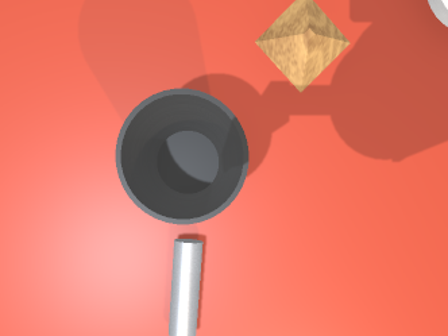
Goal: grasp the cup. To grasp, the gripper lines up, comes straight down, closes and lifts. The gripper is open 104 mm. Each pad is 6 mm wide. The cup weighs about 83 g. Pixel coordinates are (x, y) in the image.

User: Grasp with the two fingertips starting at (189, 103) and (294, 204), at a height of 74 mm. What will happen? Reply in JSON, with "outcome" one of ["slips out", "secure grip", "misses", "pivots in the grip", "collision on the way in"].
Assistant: {"outcome": "collision on the way in"}
